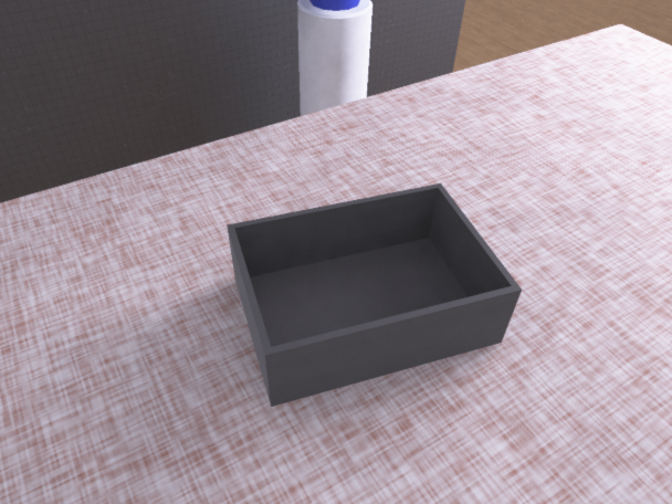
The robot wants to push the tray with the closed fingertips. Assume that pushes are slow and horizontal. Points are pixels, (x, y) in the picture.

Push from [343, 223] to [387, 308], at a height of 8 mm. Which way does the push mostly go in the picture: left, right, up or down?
down

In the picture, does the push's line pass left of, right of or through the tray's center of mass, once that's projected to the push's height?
Right of it

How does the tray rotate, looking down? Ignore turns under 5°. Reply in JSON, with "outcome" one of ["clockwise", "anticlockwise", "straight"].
{"outcome": "clockwise"}
